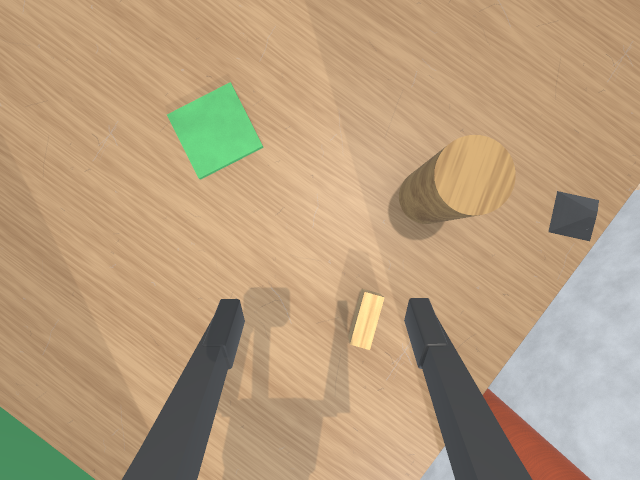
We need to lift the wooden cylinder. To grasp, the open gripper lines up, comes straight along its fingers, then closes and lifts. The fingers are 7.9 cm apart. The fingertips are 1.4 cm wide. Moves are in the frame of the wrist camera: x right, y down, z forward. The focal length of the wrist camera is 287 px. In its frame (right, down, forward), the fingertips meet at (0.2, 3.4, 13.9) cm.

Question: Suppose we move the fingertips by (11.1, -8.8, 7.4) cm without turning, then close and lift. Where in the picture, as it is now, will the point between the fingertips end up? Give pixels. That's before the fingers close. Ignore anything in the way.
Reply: (472, 167)

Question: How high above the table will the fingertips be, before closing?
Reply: 9.2 cm

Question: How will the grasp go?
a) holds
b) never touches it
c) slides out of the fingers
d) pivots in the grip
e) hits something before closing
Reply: a
